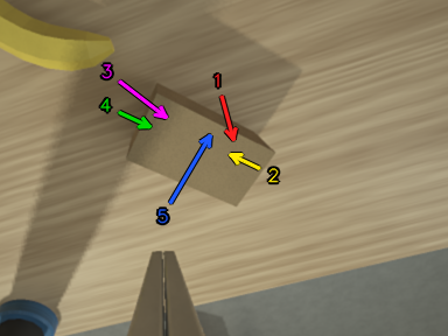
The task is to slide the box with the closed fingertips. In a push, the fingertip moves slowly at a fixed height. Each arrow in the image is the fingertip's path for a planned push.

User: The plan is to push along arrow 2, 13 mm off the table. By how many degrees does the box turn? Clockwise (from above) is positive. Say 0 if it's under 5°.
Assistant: 0
